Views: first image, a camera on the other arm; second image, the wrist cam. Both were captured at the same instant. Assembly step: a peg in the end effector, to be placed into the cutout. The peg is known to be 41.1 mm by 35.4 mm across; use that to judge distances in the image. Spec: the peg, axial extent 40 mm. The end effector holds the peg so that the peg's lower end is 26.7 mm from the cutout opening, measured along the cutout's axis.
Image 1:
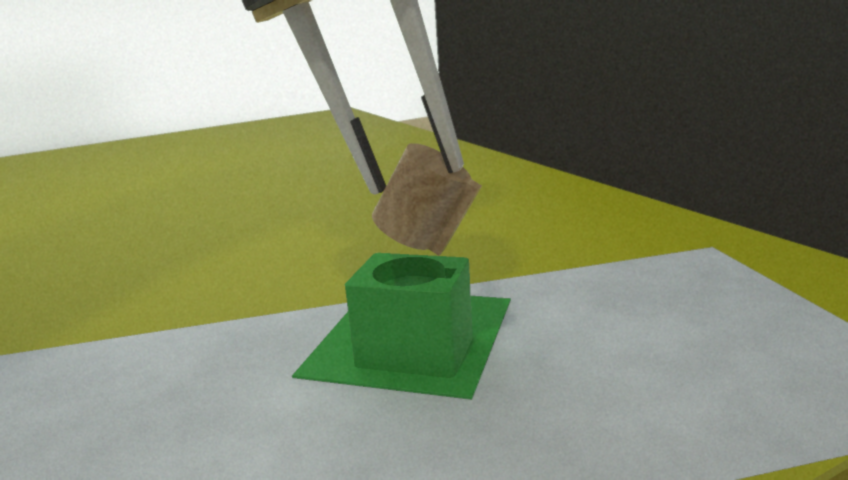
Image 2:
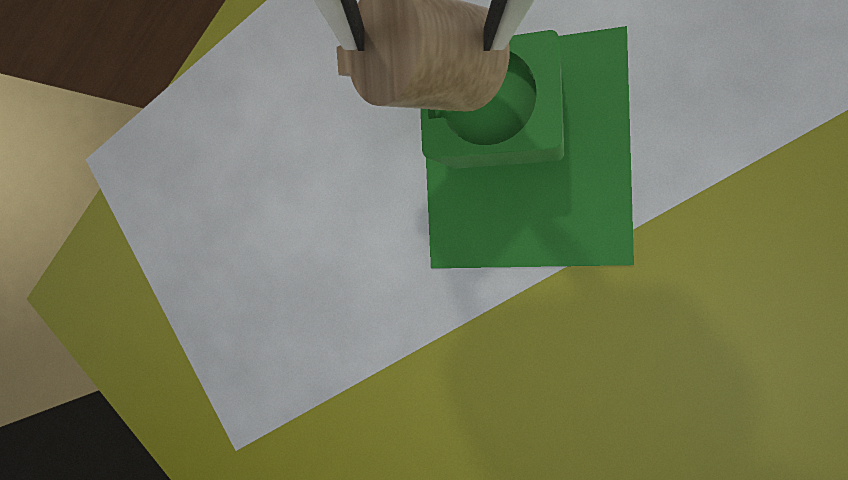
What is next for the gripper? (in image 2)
Swing the peg's top 30.6 degrees right and 5.4 degrees toward the top of the picture, pivoting on its lower end. Roll it 2.3 degrees counterclockwise, as seen from its top. Move the peg 2.0 mm right and 7.1 mm toward the bottom of the picture. Then guide it straight in.
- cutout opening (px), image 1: (408, 270)
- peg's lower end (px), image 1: (403, 228)
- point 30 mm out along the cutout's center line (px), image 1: (404, 218)
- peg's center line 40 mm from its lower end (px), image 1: (439, 162)
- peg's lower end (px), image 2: (469, 60)
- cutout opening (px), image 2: (487, 96)
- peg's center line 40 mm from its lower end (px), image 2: (380, 45)
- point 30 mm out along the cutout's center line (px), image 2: (473, 77)
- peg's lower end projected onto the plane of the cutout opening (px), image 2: (482, 79)
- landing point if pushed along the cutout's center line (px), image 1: (407, 276)
